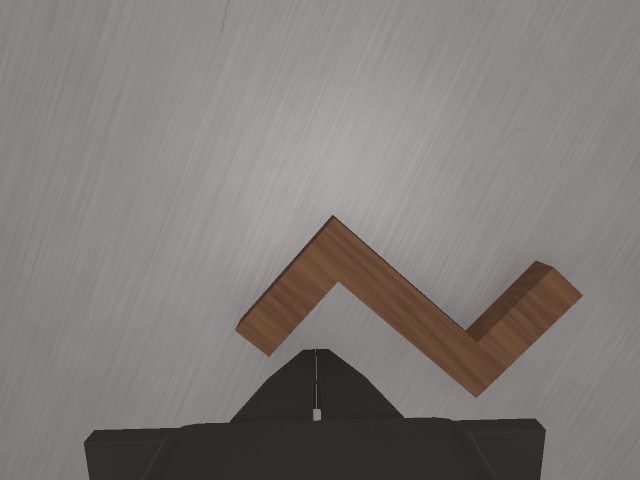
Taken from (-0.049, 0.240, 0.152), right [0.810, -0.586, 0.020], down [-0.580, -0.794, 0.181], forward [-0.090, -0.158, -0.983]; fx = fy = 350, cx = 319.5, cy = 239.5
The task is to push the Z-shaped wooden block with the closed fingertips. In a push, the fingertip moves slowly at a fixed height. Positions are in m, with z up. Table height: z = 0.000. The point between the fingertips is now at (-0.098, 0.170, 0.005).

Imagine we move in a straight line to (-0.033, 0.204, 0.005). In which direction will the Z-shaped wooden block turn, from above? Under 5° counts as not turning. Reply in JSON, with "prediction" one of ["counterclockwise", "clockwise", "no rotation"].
{"prediction": "clockwise"}

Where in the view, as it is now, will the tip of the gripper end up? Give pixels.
(393, 222)
